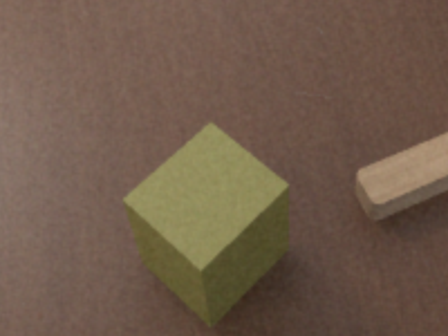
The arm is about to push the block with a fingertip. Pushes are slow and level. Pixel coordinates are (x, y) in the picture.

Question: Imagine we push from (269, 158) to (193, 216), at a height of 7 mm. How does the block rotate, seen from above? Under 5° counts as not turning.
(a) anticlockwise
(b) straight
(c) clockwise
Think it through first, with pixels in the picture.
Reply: In the picture, it goes mostly left.
The center of mass is at (211, 226). Projected to the push's height, it's at (214, 248).
The push's line passes above the center of mass.
Pushing left, above the center of mass, turns it counterclockwise.
Answer: a
